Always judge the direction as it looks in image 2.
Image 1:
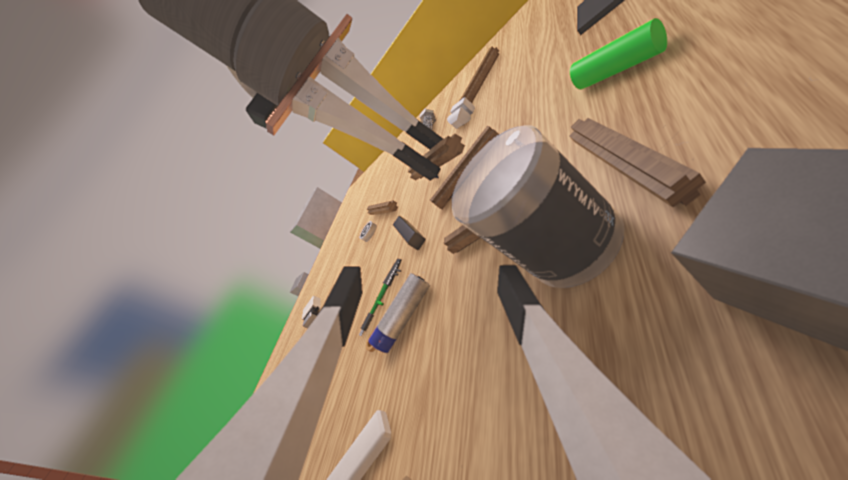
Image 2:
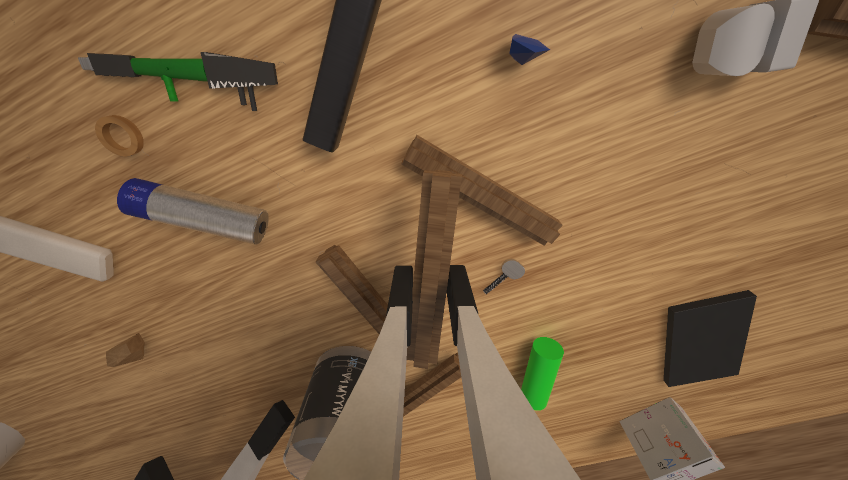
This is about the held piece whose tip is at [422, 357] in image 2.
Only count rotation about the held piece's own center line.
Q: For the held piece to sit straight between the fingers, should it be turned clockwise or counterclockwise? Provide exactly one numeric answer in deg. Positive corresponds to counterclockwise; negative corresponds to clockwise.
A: 7
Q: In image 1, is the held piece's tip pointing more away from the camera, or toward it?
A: Toward
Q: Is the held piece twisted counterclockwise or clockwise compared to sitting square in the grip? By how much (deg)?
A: 7 deg clockwise
